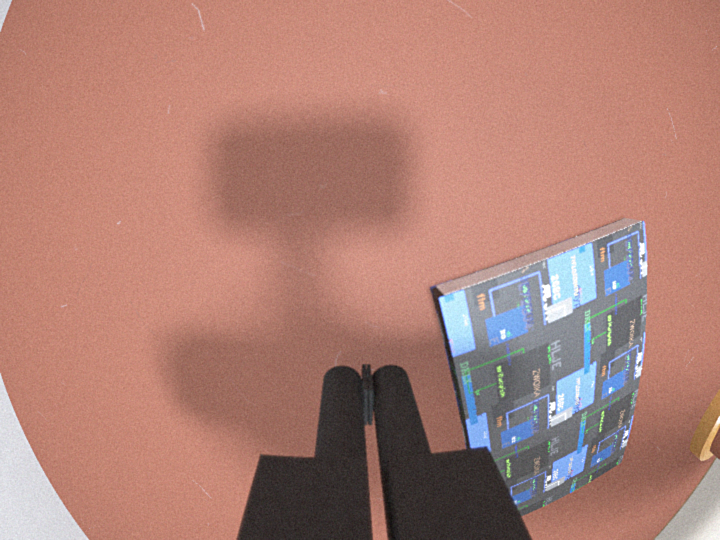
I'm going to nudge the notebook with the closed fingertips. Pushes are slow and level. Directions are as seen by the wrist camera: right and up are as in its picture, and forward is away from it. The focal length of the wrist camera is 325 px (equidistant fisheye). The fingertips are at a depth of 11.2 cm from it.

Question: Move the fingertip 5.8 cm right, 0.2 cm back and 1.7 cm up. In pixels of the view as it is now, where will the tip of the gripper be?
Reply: (520, 330)

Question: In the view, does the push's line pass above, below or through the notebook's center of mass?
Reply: Above it

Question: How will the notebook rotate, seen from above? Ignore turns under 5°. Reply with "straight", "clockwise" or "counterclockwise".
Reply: clockwise
